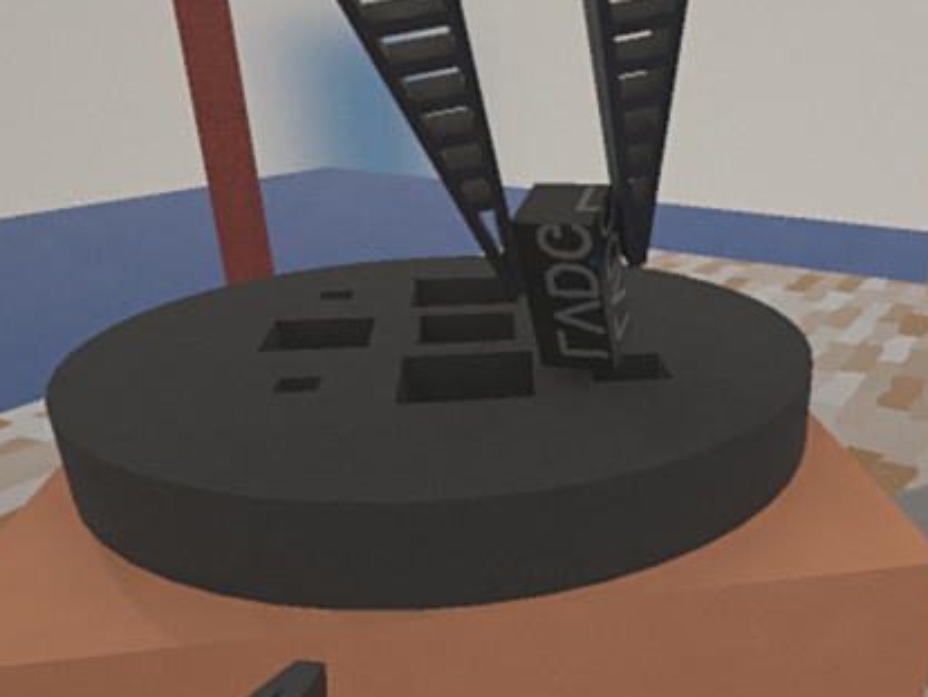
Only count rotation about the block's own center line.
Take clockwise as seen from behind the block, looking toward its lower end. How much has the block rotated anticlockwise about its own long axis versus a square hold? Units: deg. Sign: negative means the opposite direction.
-28.9
